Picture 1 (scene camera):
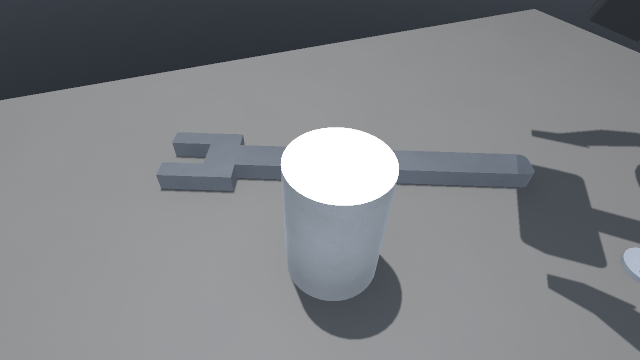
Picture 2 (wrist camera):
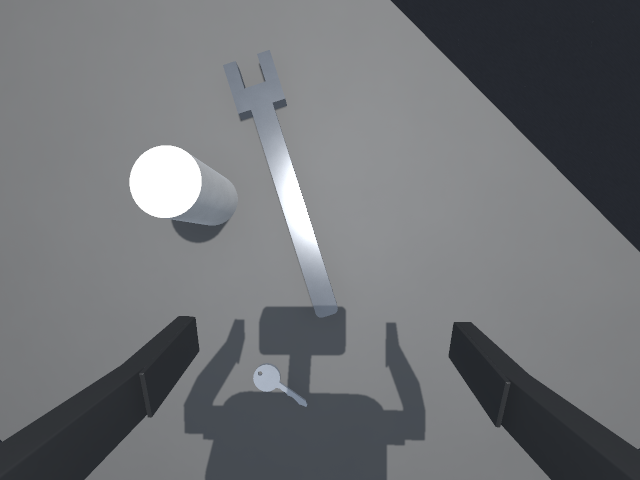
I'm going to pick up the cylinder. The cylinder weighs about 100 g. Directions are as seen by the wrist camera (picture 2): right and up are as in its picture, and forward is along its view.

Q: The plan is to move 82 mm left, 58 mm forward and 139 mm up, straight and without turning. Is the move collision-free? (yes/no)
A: yes
